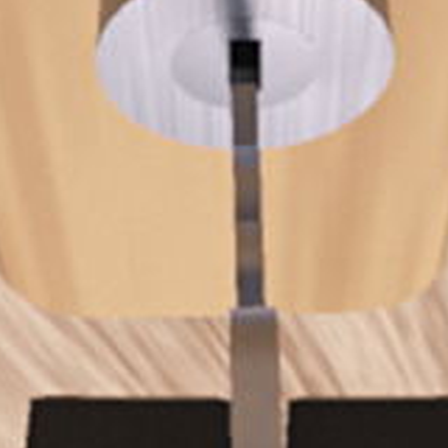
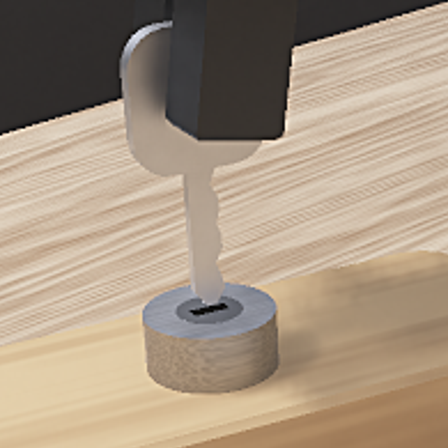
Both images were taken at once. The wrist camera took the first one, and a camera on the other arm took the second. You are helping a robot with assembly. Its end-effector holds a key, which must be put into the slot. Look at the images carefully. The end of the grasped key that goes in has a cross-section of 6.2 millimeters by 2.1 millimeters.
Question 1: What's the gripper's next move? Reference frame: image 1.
It's lined up and straight, so guide it straight in.
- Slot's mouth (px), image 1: (245, 65)
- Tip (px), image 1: (243, 75)
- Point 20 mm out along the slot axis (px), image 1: (251, 279)
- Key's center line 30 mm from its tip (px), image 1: (254, 417)
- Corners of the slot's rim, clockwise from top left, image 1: (227, 39), (262, 38), (261, 90), (229, 90)
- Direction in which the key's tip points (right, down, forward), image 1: [-0.03, -0.83, 0.56]
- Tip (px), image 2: (209, 302)
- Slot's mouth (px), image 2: (209, 309)
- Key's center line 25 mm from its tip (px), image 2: (200, 168)
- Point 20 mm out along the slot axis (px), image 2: (202, 203)
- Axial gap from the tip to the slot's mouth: 1.2 mm
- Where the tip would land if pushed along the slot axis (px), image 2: (210, 309)
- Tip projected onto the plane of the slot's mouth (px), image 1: (243, 63)
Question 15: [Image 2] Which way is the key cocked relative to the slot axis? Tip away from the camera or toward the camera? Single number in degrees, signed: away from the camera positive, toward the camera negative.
0
